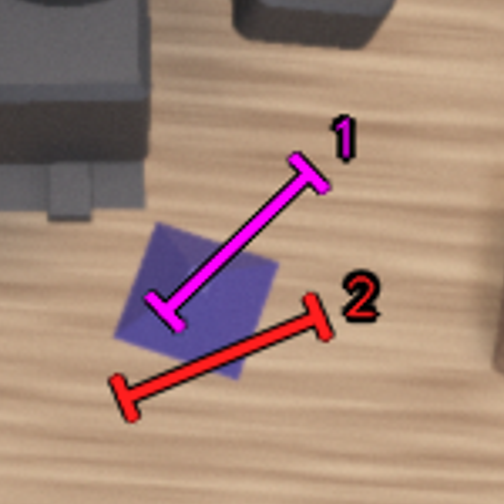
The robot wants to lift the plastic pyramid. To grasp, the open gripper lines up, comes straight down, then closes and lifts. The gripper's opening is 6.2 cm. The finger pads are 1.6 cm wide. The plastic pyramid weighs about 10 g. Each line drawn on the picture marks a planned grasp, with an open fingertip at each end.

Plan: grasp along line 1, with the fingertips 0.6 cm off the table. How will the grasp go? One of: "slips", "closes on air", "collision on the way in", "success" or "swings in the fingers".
collision on the way in
